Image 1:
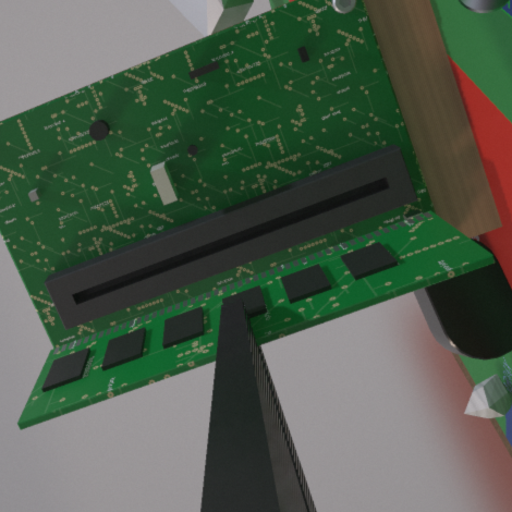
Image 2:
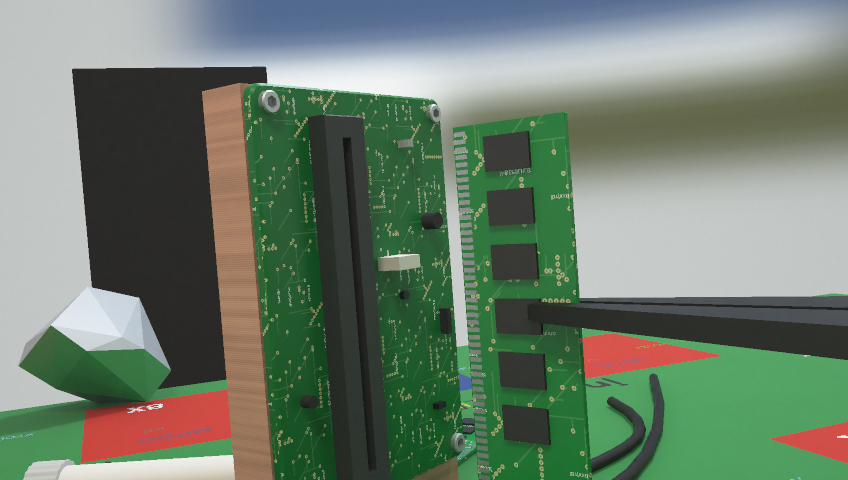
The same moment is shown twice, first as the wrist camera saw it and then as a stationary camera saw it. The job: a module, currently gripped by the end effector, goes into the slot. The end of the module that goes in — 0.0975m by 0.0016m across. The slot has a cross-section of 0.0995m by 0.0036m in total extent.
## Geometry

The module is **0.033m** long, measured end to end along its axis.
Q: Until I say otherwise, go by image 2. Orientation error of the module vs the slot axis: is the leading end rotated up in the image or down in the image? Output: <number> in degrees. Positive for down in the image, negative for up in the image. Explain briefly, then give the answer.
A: Leading end at (467, 309)
10 mm back along its center line: (498, 310)
If it were straight, that would be at (498, 310)
The difference has a component of 0.0 px down in the image
At about 3.84 px/mm, that's 0.0 / 3.84 = 0.0 mm
Its rear end leans asin(0.0 / 10) = 0° that way
=> 0
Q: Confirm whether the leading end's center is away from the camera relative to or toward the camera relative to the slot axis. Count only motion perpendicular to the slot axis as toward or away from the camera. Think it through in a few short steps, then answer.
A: Image 2: leading end at (467, 309), slot at (359, 306)
Image 1: leading end at (235, 285), slot at (226, 242)
Let g be the gap along the axis, d the offset away from image 2's camera, and s the offset downward in image 2
s ≈ 0.5 mm
In image 2 it looks 28.8 mm out along the axis: 0.75 g + 0.67 d = 28.8
In image 1 it looks 10.4 mm out along the axis: 0.29 g - 0.95 d - 0.05 s = 10.4
Solving: g = 37.9 mm, d = 0.6 mm
=> Away
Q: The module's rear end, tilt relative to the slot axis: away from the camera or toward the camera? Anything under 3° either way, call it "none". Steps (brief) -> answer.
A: Leading end at (467, 309)
10 mm back along its center line: (498, 310)
If it were straight, that would be at (498, 310)
The difference has a component of 0.1 px toward the camera
At about 2.05 px/mm, that's 0.1 / 2.05 = 0.0 mm
Its rear end leans asin(0.0 / 10) = 0° that way
=> none
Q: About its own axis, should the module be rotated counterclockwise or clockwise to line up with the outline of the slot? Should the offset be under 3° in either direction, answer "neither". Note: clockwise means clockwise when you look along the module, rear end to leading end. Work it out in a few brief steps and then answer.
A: Across its leading end, its midline runs from (454, 137) to (479, 478)
Matched to the slot, that would run from (454, 137) to (479, 478)
So it's rolled about 0°
=> neither
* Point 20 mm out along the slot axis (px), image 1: (230, 264)
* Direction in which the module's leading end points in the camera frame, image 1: [0.04, -0.20, 0.98]
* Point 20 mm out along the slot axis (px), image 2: (413, 306)
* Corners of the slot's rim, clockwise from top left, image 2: (342, 139), (351, 139), (376, 467), (368, 471)
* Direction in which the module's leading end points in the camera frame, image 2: [-0.79, 0.03, 0.61]
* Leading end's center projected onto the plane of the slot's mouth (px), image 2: (361, 307)
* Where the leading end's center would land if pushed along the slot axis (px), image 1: (227, 239)
